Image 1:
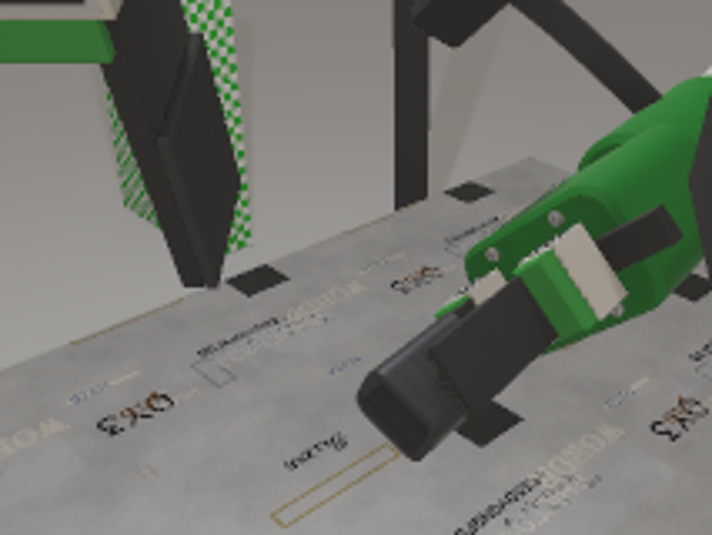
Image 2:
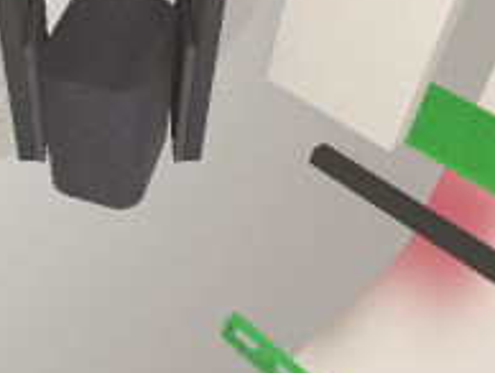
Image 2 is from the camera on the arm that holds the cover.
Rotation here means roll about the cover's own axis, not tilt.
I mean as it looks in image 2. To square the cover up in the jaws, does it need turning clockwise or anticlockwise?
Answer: Anticlockwise
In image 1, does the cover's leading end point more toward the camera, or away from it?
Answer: Toward
